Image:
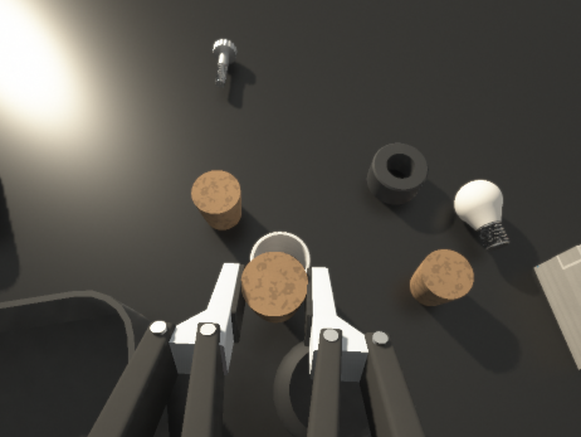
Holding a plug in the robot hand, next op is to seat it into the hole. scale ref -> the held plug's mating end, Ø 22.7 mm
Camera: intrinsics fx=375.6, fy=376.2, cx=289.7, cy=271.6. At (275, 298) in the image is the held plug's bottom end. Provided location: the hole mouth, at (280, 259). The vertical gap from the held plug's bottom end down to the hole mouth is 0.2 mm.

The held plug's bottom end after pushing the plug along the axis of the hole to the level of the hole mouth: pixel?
(275, 298)

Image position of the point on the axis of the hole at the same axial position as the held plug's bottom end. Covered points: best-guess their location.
(280, 259)

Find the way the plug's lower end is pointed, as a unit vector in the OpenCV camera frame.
[-0.01, 0.31, 0.95]

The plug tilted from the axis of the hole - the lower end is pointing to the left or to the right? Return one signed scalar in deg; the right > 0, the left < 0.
0

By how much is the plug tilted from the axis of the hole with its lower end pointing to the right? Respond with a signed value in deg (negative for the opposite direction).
0

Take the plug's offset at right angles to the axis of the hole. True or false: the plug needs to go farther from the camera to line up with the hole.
True

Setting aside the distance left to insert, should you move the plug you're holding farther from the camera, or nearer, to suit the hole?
Farther

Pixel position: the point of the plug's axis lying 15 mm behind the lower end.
(274, 289)
